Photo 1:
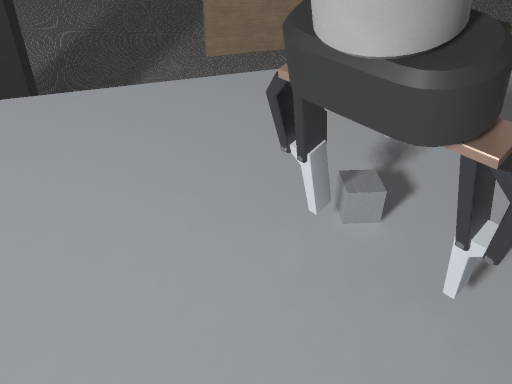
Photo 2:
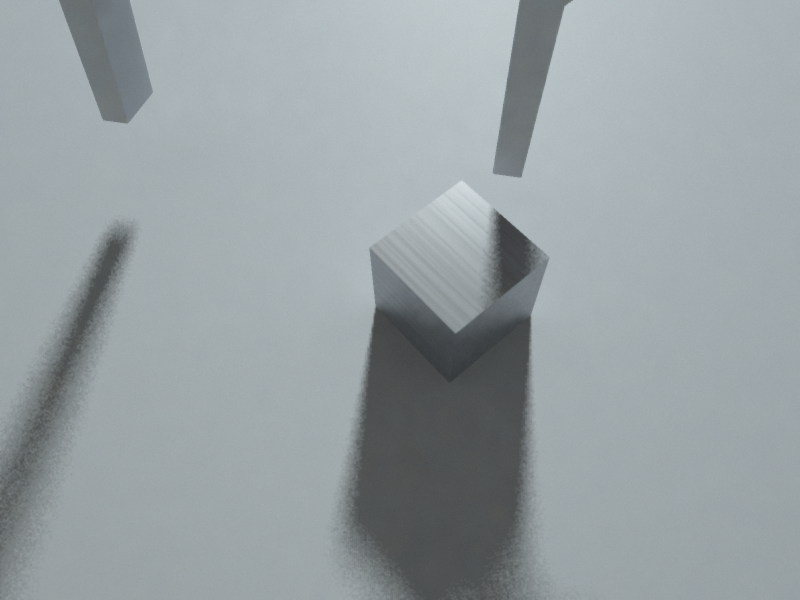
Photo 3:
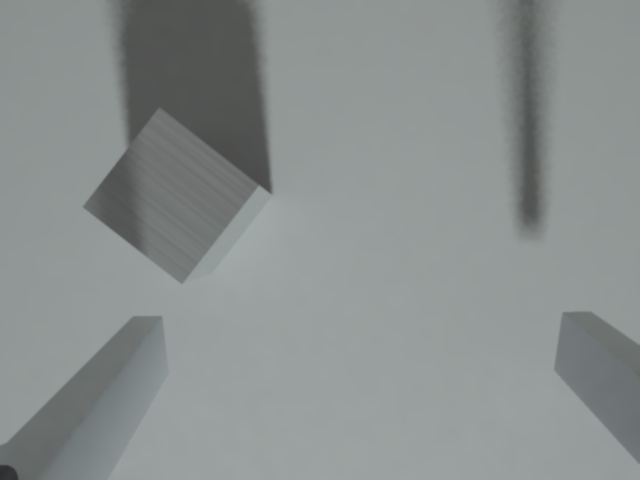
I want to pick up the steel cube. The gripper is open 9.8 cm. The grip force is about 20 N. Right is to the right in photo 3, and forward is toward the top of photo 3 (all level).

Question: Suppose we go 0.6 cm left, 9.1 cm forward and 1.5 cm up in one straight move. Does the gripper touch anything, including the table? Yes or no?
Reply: Yes
